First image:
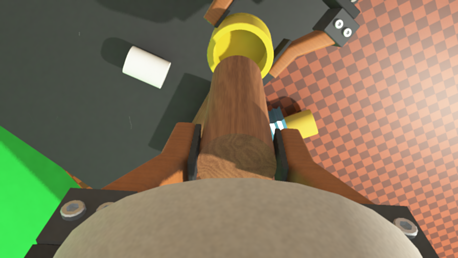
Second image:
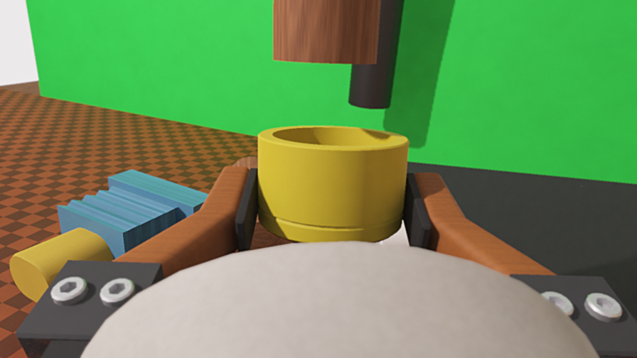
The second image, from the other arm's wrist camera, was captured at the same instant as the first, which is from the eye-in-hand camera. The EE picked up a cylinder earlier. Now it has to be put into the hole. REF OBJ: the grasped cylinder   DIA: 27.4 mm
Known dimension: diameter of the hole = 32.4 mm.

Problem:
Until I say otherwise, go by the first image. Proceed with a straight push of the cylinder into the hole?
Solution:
No. Swing the cylinder's rear end 3° further from the camera, pivoting on its tip. Shift the cylinder 5.9 mm nearer to the camera. Then push it straight in.
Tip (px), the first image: (236, 79)
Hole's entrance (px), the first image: (240, 56)
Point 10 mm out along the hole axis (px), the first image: (239, 63)
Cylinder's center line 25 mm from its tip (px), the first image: (236, 99)
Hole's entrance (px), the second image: (333, 135)
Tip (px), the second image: (324, 61)
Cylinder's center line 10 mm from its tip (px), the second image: (326, 21)
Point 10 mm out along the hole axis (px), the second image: (334, 97)
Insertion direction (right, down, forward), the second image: [-0.03, 0.97, 0.24]
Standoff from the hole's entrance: 19.0 mm
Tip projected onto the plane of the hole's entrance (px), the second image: (322, 132)
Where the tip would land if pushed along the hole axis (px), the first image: (238, 65)
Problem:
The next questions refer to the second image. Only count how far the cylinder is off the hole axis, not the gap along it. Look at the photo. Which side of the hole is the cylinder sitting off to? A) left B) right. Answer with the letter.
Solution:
A
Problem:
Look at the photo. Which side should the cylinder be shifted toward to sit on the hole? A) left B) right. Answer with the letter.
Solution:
B
